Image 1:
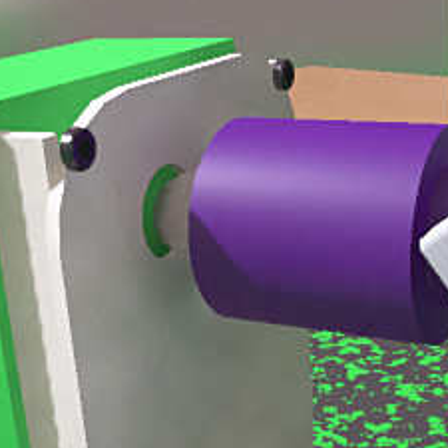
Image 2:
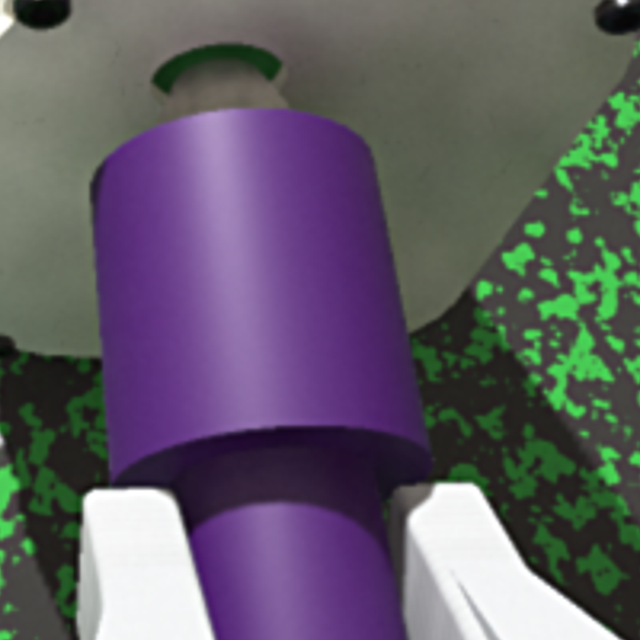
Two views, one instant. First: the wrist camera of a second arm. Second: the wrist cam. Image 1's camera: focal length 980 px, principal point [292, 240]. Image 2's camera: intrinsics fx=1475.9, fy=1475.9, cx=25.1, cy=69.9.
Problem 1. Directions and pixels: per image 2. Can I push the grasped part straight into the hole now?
Yes. It's lined up and straight, so push it straight in.
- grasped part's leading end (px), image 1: [170, 212]
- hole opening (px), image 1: [169, 212]
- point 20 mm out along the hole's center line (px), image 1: [289, 222]
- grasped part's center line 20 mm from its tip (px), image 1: [290, 222]
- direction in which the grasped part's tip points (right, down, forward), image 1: [-0.90, -0.08, 0.43]
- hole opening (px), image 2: [217, 81]
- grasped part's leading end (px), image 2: [218, 82]
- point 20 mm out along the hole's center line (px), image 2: [240, 251]
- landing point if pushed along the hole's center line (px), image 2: [217, 81]
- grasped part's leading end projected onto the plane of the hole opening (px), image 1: [169, 212]
